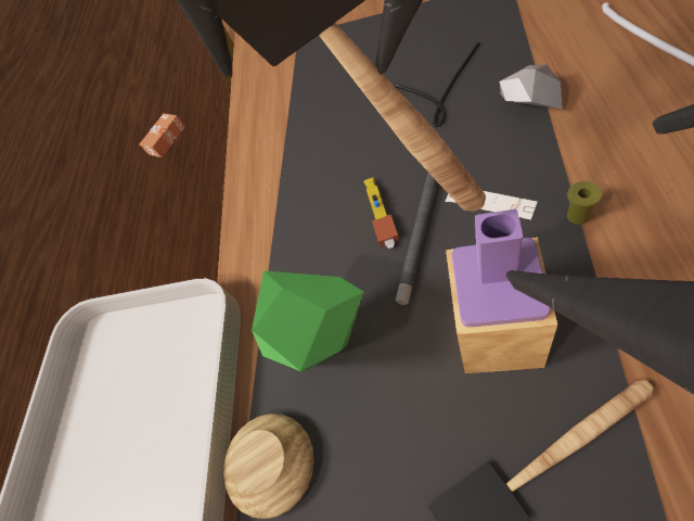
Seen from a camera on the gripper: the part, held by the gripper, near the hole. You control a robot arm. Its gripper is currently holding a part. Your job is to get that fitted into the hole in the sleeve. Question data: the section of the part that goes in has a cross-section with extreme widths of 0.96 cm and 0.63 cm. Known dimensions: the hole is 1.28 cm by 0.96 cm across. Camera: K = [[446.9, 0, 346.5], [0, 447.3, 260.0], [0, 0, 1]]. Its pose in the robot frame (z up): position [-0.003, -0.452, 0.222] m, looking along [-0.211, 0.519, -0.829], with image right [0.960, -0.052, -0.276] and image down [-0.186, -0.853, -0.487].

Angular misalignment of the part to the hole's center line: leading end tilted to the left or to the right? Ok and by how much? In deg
right, 19.2 degrees

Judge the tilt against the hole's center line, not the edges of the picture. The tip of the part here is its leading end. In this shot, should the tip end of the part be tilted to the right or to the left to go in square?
It should be tilted to the left.

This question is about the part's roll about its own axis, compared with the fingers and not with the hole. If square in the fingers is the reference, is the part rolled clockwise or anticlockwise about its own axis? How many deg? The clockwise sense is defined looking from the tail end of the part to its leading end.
anticlockwise, 0.9 degrees

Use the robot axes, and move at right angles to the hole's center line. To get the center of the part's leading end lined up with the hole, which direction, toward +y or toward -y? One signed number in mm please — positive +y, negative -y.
-4.6

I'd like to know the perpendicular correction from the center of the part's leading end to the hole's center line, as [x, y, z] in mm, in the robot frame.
[6.8, -4.6, -0.5]

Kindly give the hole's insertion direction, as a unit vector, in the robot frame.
[0.01, 0.11, -0.99]

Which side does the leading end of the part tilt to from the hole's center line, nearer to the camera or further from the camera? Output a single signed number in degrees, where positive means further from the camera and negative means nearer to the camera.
2.5

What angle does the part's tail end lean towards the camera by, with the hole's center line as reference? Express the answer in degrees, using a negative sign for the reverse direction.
2.5

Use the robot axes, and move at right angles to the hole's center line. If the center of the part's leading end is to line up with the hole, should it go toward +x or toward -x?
+x

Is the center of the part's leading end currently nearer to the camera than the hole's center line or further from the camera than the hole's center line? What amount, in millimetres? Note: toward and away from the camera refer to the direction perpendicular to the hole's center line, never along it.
further, 3.1 mm

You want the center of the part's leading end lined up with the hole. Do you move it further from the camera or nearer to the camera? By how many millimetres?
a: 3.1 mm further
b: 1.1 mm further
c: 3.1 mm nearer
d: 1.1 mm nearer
c
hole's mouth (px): [498, 226]
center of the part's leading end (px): [477, 205]
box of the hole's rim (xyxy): [480, 214, 515, 238]
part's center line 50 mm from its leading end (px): [413, 130]
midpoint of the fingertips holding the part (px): [305, 69]
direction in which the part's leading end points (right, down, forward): [0.58, 0.33, 0.75]
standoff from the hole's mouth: 11.0 mm
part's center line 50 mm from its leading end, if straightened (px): [473, 112]
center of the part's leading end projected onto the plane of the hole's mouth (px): [477, 219]
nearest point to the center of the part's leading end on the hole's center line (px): [498, 212]
